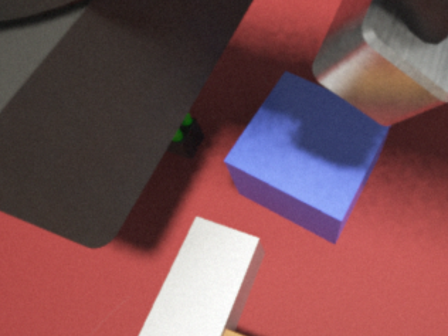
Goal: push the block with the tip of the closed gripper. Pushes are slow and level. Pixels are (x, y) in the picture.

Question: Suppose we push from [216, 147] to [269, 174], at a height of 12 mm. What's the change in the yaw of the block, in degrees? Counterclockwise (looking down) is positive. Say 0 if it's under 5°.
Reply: 18
